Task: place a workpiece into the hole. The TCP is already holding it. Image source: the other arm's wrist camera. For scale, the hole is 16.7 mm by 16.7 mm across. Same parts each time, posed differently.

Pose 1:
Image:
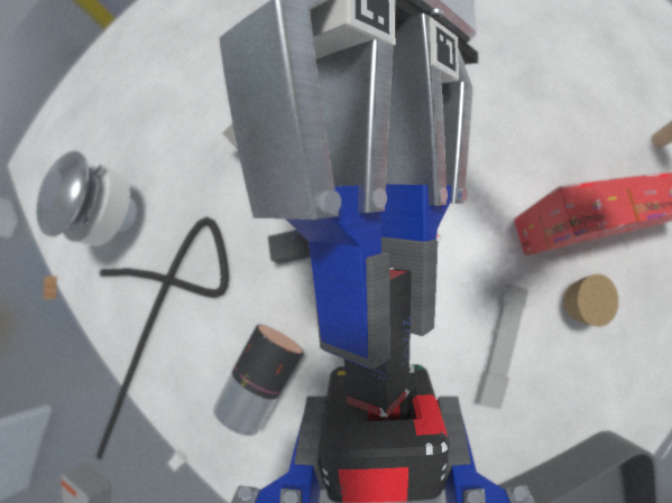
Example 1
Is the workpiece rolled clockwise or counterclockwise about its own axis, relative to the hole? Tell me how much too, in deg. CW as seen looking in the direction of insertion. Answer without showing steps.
Clockwise, 34 deg
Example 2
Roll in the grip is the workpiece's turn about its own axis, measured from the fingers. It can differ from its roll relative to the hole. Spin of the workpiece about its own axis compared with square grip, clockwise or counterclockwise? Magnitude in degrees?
Counterclockwise, 6 deg
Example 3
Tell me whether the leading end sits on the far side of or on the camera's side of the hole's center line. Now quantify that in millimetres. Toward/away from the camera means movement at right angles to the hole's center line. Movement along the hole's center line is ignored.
Camera's side, 0.1 mm
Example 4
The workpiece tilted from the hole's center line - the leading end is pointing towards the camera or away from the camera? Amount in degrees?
0 deg

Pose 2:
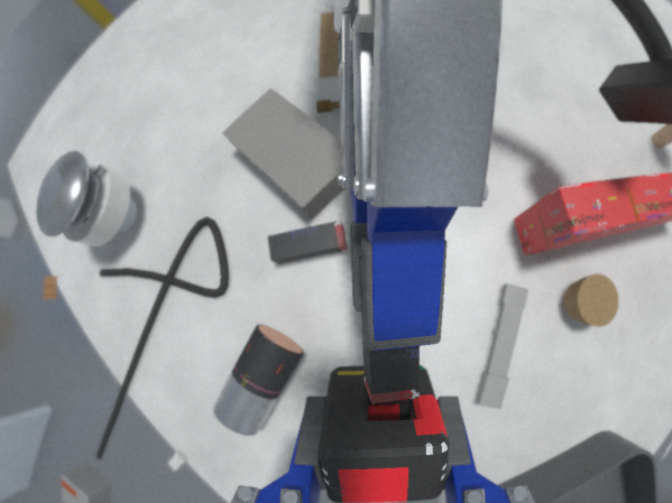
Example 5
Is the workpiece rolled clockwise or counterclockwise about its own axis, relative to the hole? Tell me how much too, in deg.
Counterclockwise, 9 deg
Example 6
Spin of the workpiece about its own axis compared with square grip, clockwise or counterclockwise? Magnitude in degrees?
0 deg
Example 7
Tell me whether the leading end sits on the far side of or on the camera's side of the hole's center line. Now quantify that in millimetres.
Camera's side, 0.2 mm
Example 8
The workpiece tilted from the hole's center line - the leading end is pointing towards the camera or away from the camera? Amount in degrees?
Towards, 6 deg

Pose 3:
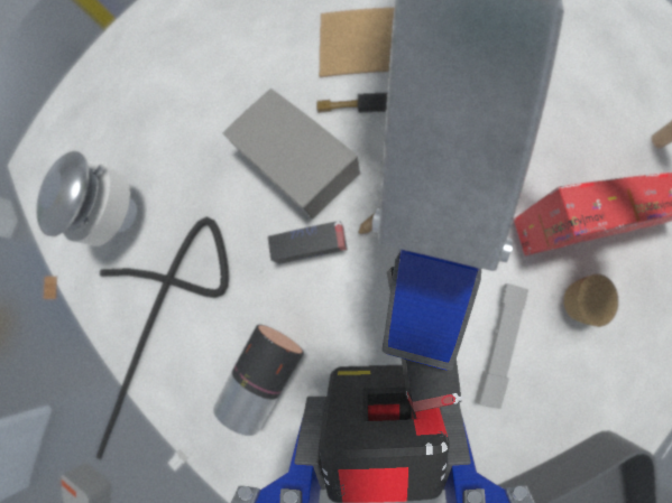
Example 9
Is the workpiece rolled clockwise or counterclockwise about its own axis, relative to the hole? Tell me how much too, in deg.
Counterclockwise, 3 deg
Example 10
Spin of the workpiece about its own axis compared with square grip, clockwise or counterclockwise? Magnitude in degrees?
Counterclockwise, 26 deg
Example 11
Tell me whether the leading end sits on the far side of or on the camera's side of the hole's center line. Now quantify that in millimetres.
Camera's side, 3.6 mm
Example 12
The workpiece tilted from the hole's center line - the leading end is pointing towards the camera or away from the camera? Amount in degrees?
Towards, 17 deg

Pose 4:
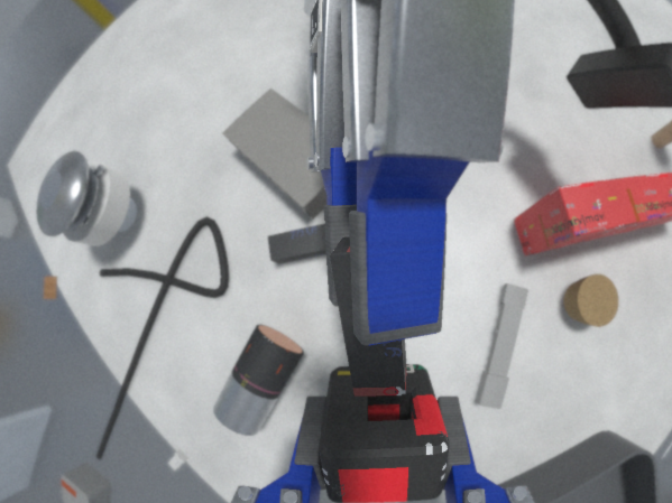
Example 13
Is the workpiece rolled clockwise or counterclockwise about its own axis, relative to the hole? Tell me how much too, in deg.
Clockwise, 7 deg
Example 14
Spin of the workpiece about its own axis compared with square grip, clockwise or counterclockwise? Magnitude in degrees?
Clockwise, 26 deg
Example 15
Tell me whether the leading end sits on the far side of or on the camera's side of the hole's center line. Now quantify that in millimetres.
Camera's side, 5.0 mm
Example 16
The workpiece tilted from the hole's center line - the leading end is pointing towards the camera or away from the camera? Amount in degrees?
Away, 6 deg

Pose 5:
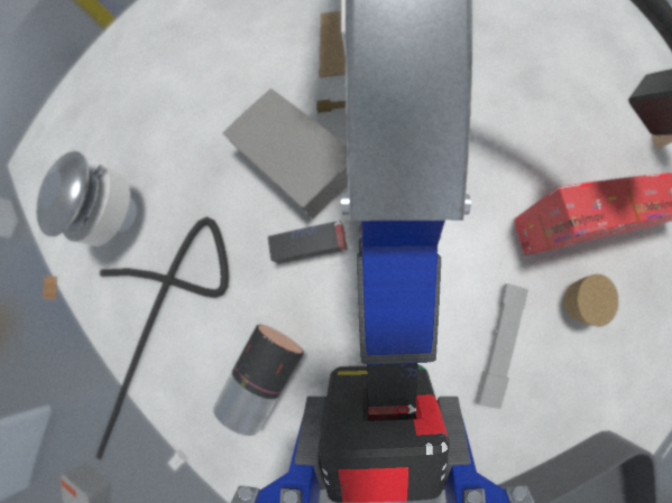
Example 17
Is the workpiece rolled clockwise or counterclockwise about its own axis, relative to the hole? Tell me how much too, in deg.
0 deg
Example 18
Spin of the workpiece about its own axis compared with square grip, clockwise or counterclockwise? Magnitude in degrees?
0 deg
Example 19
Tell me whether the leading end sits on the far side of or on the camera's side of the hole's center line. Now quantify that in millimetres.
0.0 mm
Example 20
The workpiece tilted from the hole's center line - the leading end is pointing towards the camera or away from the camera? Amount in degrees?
0 deg

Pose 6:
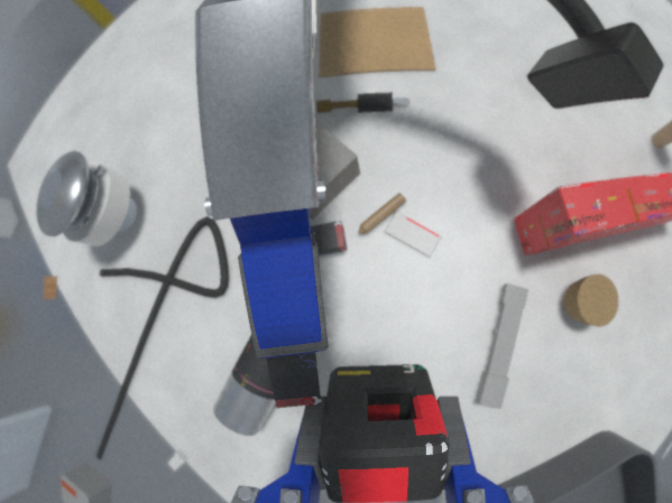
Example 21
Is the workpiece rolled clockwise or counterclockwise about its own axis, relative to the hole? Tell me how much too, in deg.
Counterclockwise, 10 deg
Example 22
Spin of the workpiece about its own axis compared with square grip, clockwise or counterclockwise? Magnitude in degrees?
0 deg
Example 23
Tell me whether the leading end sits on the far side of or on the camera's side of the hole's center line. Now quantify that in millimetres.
Far side, 5.6 mm
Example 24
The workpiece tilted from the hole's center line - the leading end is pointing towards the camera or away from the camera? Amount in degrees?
0 deg

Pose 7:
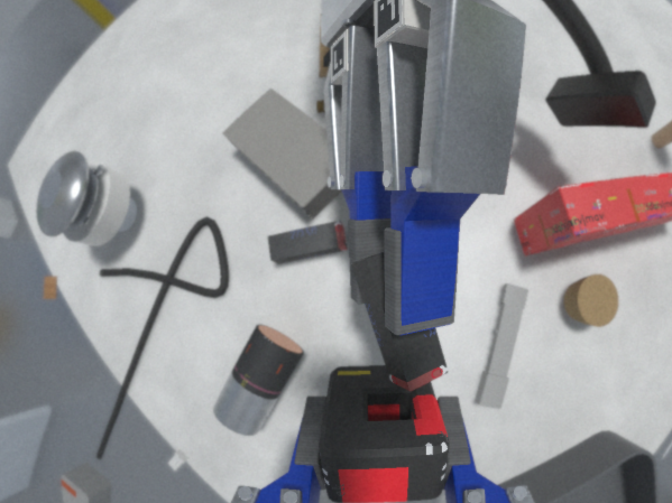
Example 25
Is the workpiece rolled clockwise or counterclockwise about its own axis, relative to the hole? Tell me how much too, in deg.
Counterclockwise, 23 deg
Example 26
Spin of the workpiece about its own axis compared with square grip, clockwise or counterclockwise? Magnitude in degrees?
Counterclockwise, 2 deg
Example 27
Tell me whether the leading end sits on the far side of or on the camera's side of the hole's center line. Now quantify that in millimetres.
Far side, 5.3 mm
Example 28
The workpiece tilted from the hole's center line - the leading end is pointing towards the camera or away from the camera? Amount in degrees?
Towards, 11 deg

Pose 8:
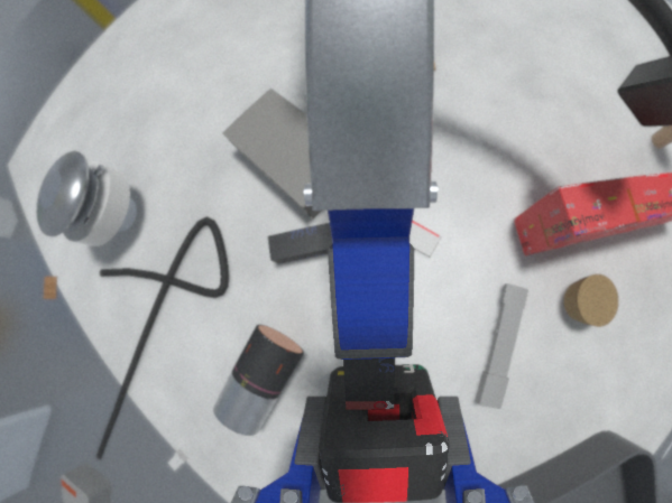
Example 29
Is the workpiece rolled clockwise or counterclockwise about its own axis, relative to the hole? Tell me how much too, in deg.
0 deg
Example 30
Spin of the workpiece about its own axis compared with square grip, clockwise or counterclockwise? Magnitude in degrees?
0 deg
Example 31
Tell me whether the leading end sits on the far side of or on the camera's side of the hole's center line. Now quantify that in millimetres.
Camera's side, 0.2 mm
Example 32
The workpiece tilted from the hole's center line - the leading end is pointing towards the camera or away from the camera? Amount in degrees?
Away, 1 deg
